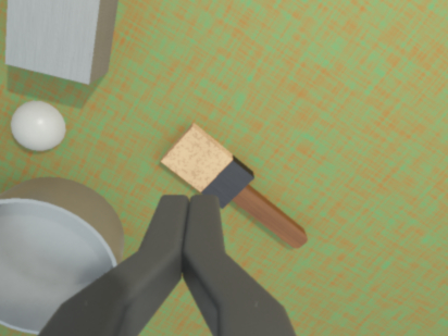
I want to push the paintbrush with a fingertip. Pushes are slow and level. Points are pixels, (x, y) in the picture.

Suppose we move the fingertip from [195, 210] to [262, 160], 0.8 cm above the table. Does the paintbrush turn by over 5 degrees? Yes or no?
Yes
